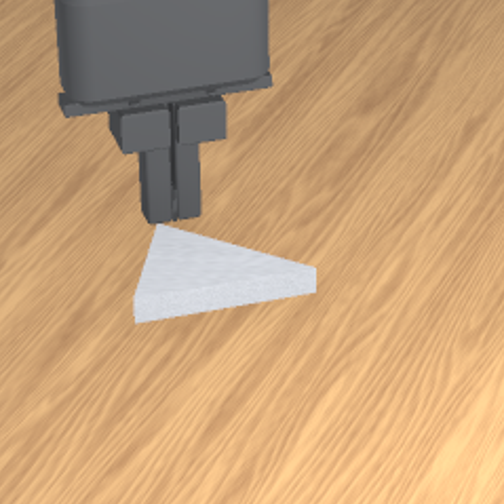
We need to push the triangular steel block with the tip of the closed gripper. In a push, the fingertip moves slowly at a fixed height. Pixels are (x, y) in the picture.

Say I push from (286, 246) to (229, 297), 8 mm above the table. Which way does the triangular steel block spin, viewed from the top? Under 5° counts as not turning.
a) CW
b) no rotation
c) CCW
a
